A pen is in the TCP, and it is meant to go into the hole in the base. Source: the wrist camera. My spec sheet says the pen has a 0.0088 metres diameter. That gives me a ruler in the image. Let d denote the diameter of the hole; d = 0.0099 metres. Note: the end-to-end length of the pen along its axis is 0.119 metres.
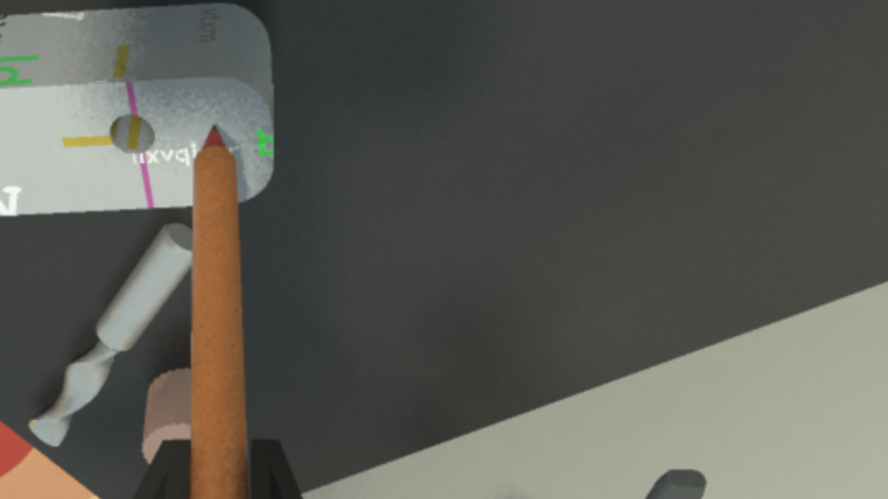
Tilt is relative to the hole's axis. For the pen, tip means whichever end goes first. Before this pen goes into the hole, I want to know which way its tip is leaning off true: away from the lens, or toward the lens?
Toward the lens
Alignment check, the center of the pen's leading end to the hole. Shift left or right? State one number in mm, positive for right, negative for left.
-17.2
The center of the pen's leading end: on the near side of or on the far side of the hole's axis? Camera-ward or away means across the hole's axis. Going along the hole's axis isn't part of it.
near side
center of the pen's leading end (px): (214, 126)
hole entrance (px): (132, 134)
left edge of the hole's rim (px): (109, 131)
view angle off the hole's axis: 33.1 degrees
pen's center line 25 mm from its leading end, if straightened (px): (210, 198)
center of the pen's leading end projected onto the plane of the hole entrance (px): (215, 112)
